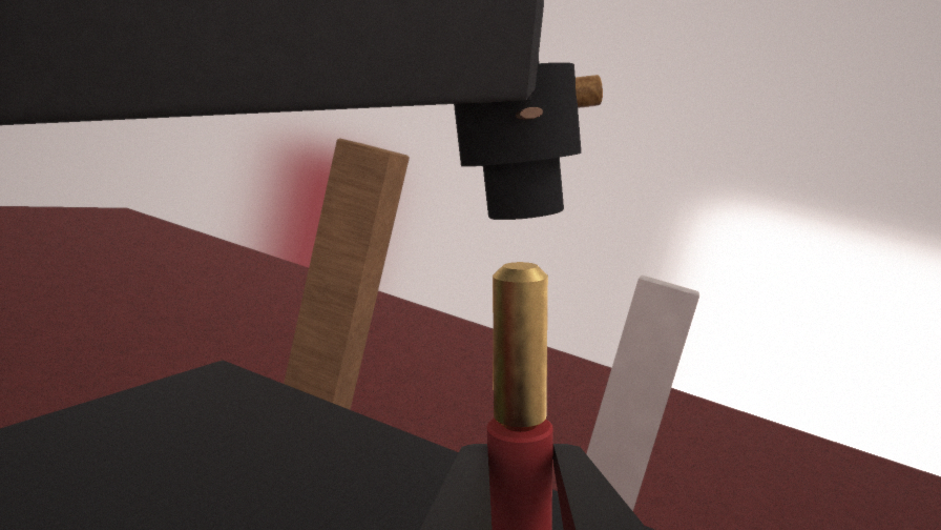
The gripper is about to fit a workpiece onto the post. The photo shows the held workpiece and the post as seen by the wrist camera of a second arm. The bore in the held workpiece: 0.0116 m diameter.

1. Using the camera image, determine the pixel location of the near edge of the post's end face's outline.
(520, 269)

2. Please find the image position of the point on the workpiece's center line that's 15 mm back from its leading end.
(518, 137)

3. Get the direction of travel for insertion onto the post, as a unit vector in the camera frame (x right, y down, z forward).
[0.01, 0.98, 0.21]

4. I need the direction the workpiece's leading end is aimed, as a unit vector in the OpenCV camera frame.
[0.11, 0.98, 0.18]

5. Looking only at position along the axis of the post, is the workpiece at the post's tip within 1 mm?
No

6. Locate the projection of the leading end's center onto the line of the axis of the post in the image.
(520, 218)

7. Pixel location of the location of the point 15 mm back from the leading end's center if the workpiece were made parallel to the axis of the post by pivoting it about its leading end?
(526, 137)

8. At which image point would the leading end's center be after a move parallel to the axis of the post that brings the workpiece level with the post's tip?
(525, 259)

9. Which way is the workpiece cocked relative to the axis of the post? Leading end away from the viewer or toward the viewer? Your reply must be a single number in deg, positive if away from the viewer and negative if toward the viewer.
-1.2

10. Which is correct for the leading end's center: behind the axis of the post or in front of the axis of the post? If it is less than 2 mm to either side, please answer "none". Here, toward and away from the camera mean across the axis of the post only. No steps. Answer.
Behind

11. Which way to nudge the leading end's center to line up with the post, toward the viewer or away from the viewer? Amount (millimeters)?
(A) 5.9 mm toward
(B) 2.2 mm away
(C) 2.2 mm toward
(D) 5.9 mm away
A

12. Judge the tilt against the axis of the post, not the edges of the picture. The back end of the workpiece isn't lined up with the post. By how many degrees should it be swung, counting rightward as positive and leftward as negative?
+5.8°

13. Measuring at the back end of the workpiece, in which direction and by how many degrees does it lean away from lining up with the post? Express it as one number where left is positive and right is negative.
+5.8°

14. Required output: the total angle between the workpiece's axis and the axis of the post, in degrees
6.0 degrees
